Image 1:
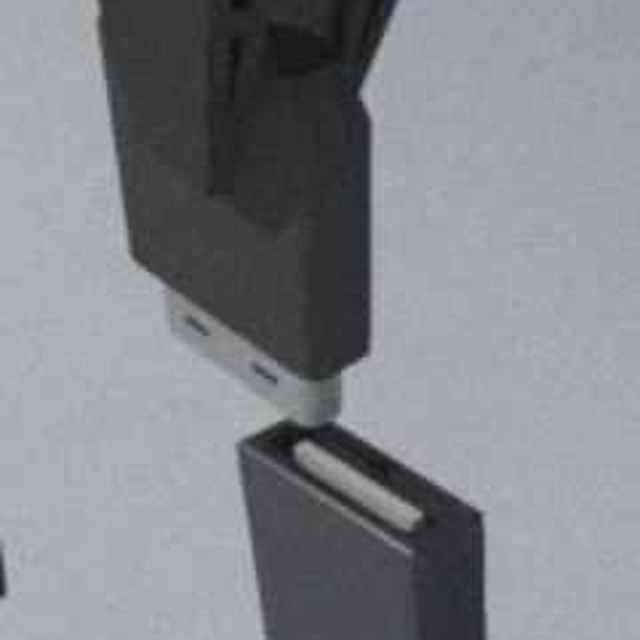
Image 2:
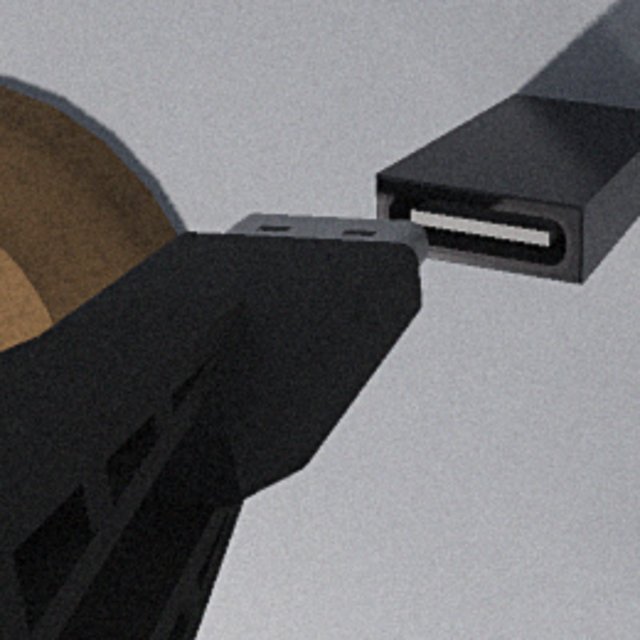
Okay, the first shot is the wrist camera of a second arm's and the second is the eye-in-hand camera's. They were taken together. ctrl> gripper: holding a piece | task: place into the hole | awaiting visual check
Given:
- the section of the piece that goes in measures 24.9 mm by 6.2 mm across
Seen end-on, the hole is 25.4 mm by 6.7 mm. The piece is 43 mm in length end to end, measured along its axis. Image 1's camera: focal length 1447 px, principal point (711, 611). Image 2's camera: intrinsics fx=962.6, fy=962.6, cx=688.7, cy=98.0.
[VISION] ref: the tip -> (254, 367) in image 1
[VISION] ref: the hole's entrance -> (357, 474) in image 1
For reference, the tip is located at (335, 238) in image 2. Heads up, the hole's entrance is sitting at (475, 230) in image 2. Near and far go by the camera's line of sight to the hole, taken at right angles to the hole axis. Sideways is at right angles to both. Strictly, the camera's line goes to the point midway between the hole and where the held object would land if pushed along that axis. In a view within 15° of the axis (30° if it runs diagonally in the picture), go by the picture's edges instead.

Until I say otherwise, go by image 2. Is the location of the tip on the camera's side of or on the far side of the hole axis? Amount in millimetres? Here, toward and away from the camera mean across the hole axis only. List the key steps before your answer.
Image 2: tip at (335, 238), hole at (475, 230)
Image 1: tip at (254, 367), hole at (357, 474)
Let g be the gap along the axis, d the offset away from image 2's camera, and s the offset downward in image 2
s ≈ -9.8 mm
In image 2 it looks 14.0 mm out along the axis: 0.58 g + 0.81 d + 0.05 s = 14.0
In image 1 it looks 13.1 mm out along the axis: 0.81 g + 0.12 d - 0.58 s = 13.1
Solving: g = 7.3 mm, d = 12.7 mm
Final answer: Far side, 12.7 mm

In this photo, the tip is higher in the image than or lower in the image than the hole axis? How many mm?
Higher, 9.8 mm

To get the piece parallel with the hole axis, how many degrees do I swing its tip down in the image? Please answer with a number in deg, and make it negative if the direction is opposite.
+7

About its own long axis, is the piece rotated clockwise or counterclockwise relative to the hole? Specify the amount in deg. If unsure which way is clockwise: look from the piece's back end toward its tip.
Counterclockwise, 3 degrees
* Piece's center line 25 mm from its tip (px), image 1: (240, 180)
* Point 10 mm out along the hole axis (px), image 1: (351, 401)
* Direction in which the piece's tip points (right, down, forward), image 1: [-0.18, 0.65, 0.74]
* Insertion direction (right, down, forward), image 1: [-0.09, 0.74, 0.66]
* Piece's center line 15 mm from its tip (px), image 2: (274, 296)
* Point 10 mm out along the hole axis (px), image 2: (437, 261)
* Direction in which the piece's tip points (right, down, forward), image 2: [0.11, -0.31, 0.95]
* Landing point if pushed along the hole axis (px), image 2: (367, 217)
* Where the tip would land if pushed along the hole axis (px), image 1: (261, 419)

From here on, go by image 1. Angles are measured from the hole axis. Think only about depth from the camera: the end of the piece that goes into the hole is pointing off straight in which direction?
Away from the camera

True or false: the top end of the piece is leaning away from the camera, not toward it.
False
